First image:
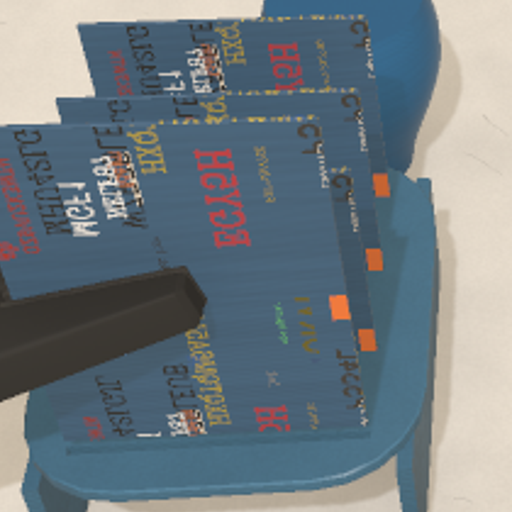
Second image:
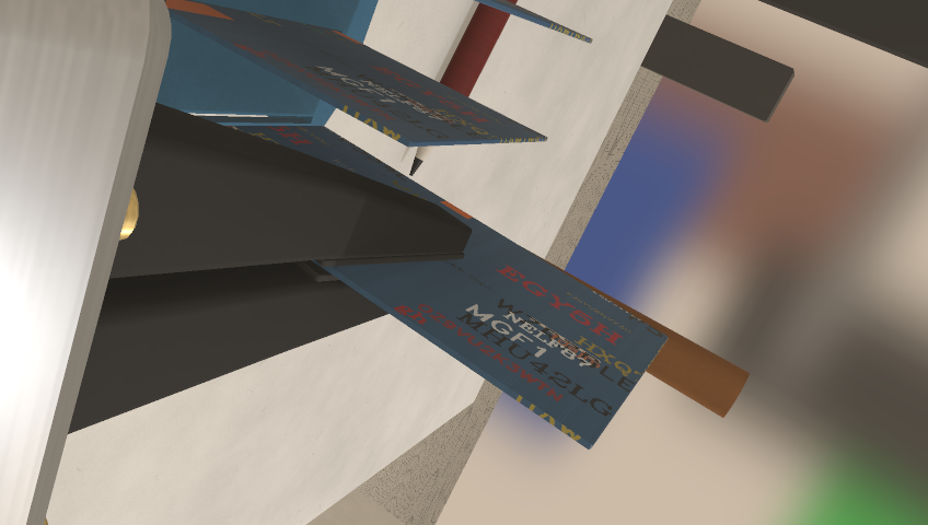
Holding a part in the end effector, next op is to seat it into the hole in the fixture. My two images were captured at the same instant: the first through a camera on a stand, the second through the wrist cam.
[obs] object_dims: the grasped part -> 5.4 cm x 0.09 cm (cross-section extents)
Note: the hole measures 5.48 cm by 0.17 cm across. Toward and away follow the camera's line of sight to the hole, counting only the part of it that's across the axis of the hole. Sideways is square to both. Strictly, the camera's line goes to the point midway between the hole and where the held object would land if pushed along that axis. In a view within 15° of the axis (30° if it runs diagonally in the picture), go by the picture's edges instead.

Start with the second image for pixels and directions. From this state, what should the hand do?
It's lined up and straight, so slide it straight in.
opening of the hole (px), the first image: (220, 442)
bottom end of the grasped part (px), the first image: (217, 431)
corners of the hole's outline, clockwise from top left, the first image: (71, 446), (367, 430), (367, 438), (69, 454)
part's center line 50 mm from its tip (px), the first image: (174, 266)
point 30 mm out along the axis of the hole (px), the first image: (195, 343)
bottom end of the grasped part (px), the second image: (238, 127)
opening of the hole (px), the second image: (225, 118)
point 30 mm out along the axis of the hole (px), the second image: (347, 190)
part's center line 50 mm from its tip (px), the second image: (452, 263)
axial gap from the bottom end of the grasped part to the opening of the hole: 4 mm
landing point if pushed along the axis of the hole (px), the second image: (225, 119)
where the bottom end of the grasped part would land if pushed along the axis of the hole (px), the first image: (220, 443)
